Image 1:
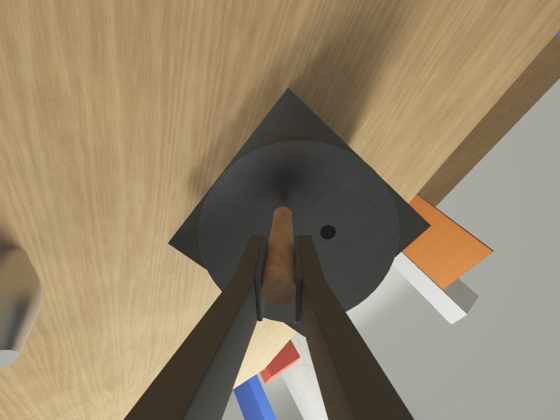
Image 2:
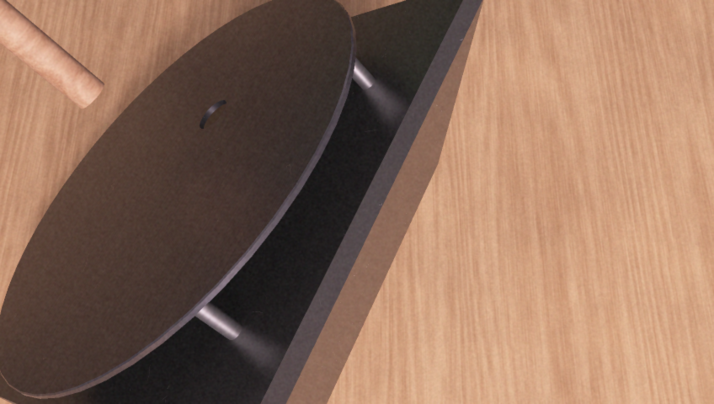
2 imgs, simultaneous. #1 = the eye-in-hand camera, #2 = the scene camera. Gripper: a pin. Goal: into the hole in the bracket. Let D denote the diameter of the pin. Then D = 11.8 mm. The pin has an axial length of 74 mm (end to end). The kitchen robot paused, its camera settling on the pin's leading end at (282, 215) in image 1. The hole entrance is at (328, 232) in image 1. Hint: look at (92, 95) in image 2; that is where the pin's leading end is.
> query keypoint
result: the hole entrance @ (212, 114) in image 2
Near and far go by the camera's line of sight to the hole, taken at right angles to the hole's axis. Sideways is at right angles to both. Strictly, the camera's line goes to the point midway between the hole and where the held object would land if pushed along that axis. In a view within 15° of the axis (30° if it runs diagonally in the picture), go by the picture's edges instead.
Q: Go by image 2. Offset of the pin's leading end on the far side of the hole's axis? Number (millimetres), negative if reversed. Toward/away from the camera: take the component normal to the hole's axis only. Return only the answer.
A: 34.6
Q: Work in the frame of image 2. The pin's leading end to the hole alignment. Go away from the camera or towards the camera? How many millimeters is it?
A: Towards, 34.6 mm
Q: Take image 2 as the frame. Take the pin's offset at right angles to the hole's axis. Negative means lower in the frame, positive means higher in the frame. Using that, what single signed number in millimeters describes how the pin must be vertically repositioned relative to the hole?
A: +21.4 mm
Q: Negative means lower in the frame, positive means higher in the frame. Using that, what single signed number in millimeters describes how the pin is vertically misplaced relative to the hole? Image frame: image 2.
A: -21.4 mm
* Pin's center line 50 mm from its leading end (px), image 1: (280, 254)
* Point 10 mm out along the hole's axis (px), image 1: (330, 237)
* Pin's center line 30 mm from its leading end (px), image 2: (18, 34)
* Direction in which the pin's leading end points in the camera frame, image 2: [0.61, 0.58, 0.54]
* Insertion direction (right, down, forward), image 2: [0.61, 0.58, 0.54]
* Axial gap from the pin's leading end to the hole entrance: 23.8 mm
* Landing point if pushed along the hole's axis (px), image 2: (144, 138)
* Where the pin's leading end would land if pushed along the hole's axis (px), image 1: (283, 204)
